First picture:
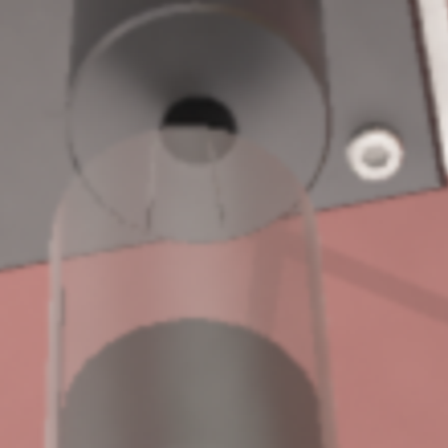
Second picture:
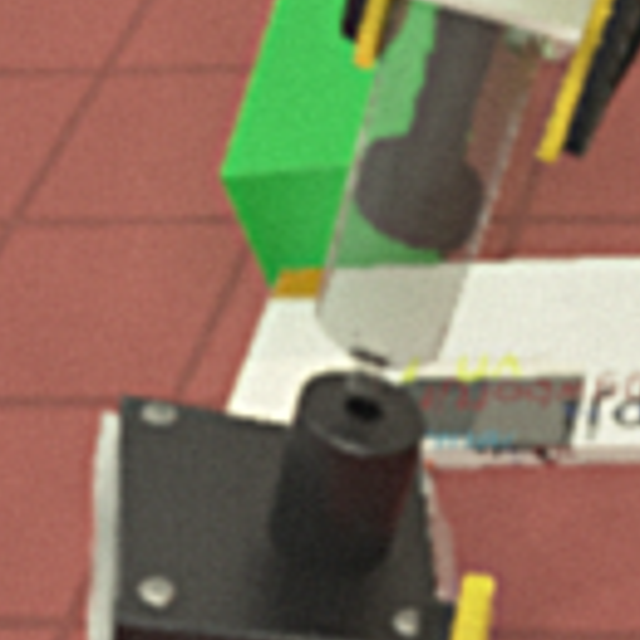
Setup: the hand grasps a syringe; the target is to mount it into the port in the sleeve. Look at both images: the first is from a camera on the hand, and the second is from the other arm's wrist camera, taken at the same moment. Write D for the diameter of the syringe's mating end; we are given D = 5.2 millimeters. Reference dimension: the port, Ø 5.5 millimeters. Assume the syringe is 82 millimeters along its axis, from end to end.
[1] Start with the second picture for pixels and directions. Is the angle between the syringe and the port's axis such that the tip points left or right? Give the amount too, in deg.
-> left, 1 deg
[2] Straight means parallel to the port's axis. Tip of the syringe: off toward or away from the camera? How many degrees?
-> Away, 2°
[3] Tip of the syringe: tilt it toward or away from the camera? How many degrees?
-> Toward, 2°
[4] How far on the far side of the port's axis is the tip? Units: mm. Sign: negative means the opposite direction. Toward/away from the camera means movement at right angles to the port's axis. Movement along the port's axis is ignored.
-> 0.3
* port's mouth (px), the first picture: (198, 130)
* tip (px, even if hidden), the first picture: (182, 153)
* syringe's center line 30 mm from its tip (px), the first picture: (191, 418)
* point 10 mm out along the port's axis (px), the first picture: (199, 204)
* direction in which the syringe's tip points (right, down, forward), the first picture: [-0.03, -0.71, 0.70]
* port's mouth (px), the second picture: (364, 409)
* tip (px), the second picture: (362, 385)
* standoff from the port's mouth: 3.7 mm
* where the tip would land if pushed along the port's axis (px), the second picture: (357, 405)
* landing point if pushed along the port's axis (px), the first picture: (183, 126)
